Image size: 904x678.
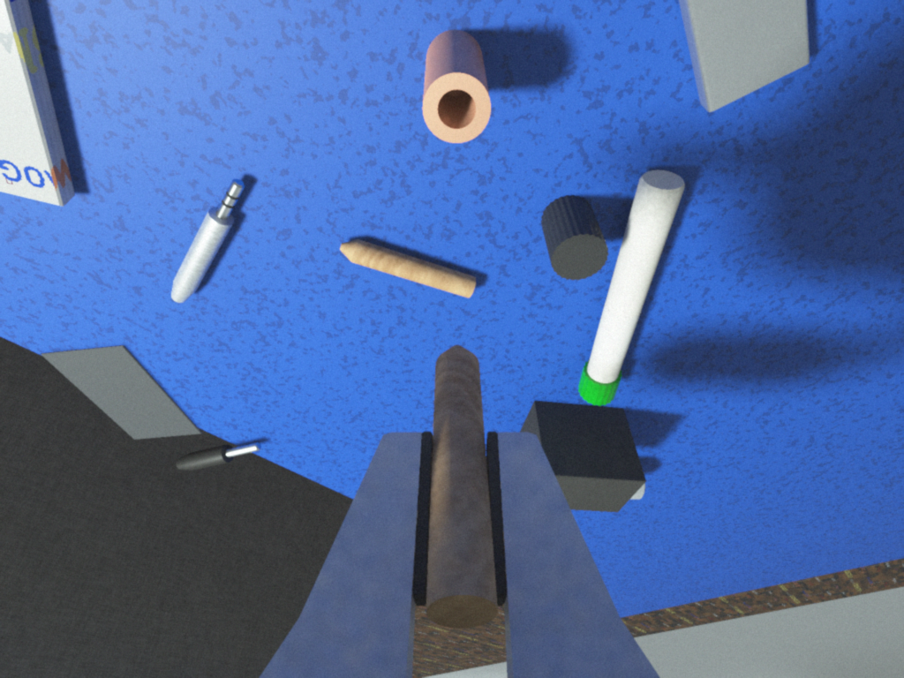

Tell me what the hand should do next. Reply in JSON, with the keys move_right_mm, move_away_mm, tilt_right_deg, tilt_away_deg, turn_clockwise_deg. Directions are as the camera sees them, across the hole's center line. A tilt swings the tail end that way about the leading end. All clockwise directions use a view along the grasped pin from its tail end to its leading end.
{"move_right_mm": 1.5, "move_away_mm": -25.2, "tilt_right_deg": 0, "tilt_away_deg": 9, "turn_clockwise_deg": 0}
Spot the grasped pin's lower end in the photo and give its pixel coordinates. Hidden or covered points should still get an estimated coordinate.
(457, 349)
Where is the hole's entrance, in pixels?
(456, 109)
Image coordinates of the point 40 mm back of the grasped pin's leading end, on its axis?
(461, 565)
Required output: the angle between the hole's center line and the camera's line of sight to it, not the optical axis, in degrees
21.1 degrees
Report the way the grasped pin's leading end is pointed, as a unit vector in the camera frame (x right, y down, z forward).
[-0.02, -0.60, 0.80]
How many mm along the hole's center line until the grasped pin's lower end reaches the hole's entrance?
43.1 mm
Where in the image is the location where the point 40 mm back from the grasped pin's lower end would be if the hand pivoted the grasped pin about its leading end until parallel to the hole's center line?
(463, 589)
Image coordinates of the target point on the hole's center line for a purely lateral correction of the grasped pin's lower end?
(462, 229)
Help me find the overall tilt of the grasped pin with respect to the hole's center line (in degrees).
9.5 degrees
